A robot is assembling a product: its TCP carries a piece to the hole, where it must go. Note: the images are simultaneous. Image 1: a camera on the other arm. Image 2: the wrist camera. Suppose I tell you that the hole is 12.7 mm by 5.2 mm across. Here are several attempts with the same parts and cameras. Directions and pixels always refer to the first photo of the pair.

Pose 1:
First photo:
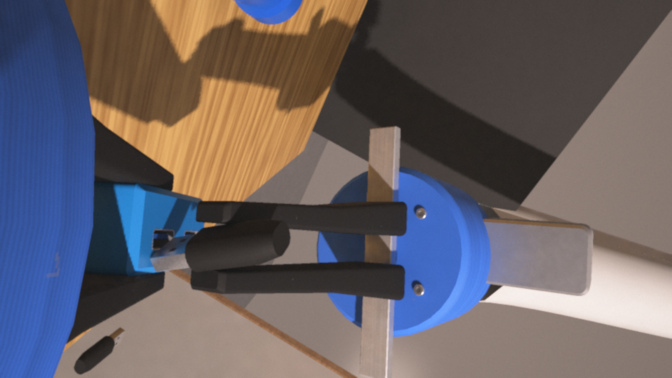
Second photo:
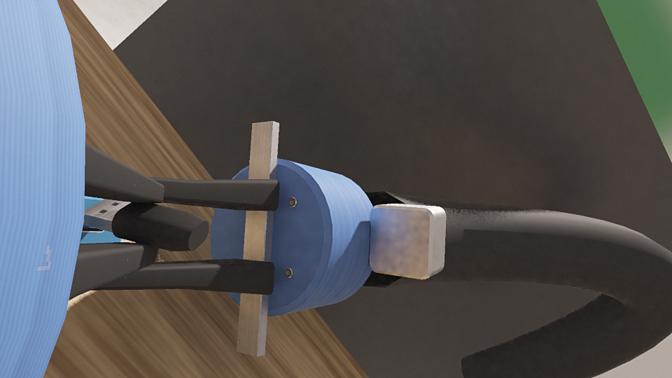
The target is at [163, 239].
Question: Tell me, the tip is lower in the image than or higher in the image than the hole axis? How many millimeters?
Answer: 4.2 mm lower
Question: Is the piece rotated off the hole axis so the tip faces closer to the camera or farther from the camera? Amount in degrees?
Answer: 15° farther
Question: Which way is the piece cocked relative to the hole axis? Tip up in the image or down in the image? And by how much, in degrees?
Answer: 9° down
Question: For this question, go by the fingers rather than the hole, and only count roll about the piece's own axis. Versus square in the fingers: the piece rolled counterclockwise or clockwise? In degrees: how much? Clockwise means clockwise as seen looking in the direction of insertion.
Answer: 30° counterclockwise
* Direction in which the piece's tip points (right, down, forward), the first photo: [-0.94, 0.16, 0.31]

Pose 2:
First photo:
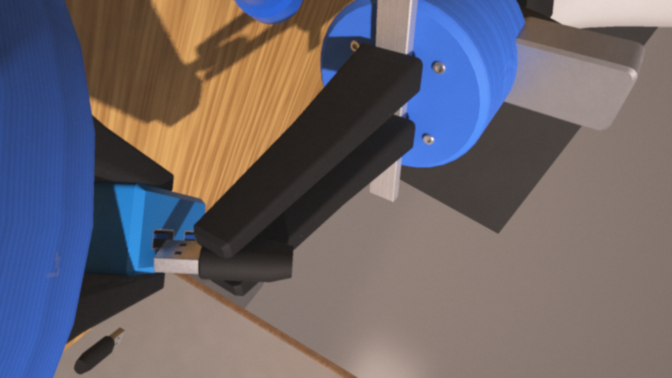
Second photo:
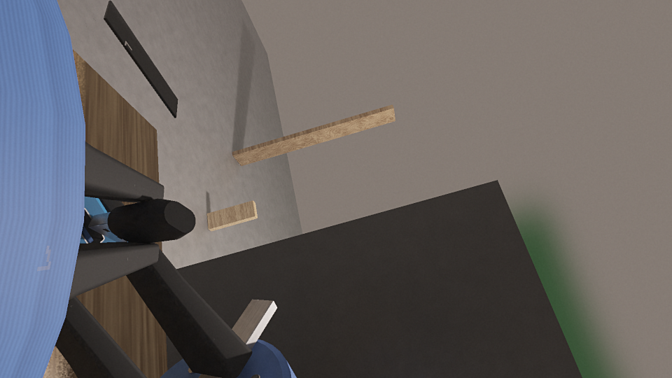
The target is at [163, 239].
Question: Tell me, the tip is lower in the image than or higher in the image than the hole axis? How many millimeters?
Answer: 4.5 mm lower
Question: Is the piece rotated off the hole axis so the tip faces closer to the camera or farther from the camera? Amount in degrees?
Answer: 10° closer
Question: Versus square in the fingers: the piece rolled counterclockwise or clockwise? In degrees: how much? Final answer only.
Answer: 26° clockwise
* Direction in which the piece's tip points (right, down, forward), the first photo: [-0.99, -0.07, -0.09]

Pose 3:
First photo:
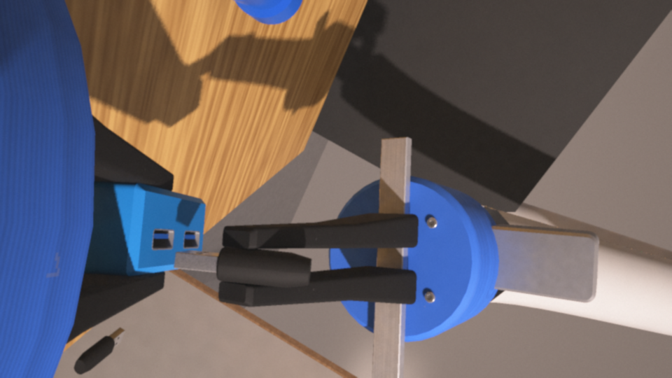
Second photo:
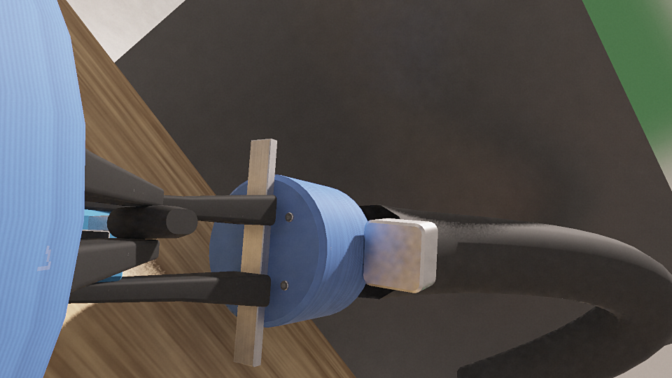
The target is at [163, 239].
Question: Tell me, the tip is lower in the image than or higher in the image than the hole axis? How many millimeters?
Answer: 5.2 mm lower
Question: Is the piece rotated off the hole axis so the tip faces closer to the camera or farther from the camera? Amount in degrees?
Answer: 5° closer
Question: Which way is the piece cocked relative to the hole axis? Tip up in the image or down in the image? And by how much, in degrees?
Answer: 3° up
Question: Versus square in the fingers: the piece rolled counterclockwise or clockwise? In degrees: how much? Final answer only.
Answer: 0°
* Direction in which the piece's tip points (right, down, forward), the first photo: [-0.99, -0.10, 0.00]

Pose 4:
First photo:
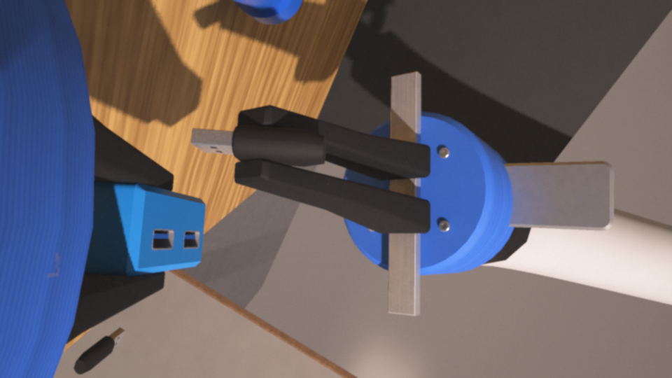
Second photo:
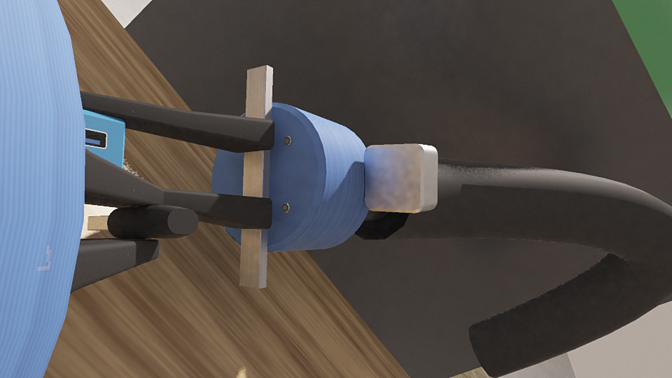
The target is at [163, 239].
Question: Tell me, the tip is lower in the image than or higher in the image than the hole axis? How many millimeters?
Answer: 29.2 mm higher
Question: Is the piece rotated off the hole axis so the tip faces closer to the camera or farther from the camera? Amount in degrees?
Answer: 2° closer
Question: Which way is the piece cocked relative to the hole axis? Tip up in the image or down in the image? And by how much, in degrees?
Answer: 2° up
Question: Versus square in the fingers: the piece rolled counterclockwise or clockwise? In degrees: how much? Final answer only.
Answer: 0°
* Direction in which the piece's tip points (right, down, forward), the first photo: [-1.00, -0.08, 0.05]
